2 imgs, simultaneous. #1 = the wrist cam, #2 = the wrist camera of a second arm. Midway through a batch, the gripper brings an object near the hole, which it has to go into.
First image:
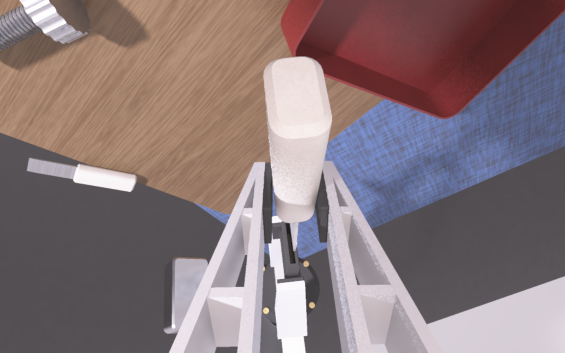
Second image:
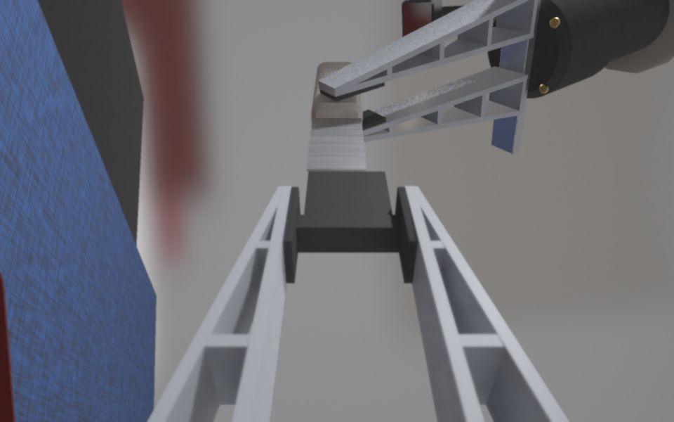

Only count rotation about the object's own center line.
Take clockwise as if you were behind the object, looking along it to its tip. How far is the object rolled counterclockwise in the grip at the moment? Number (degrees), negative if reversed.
6
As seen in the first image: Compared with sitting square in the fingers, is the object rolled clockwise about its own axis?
no
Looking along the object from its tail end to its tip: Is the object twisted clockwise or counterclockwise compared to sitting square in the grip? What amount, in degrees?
counterclockwise, 6 deg
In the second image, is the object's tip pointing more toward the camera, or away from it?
toward
